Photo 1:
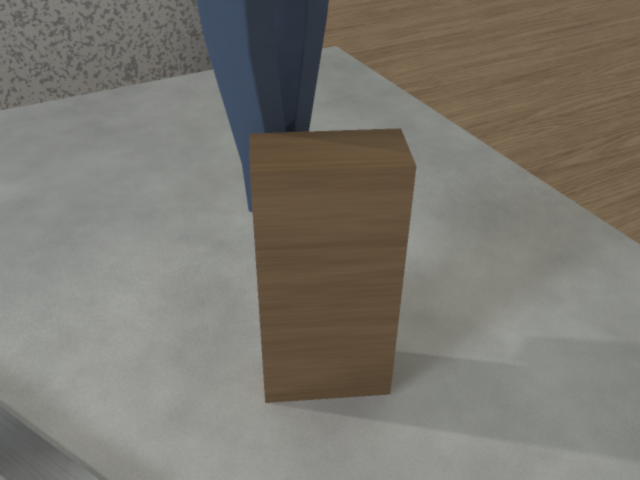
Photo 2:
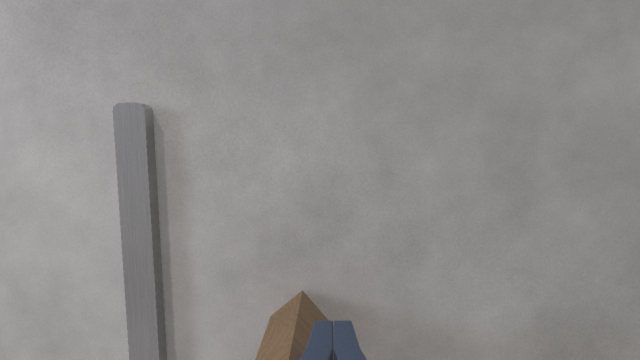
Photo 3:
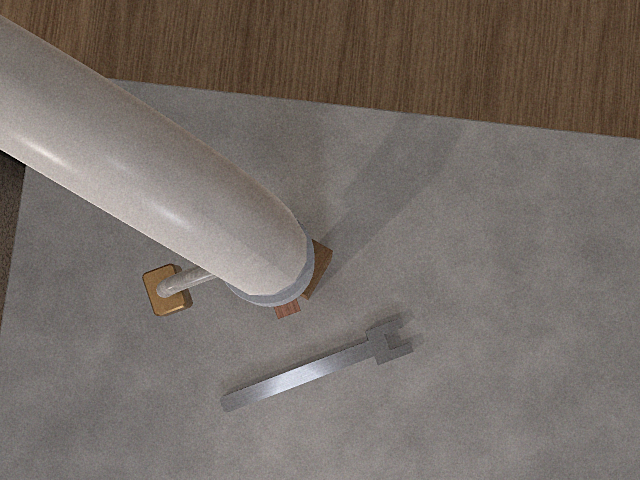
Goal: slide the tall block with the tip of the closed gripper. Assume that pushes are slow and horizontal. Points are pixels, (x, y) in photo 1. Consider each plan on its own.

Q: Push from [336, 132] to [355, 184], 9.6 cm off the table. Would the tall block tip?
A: Yes.

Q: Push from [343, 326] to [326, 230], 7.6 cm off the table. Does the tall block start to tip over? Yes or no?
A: Yes
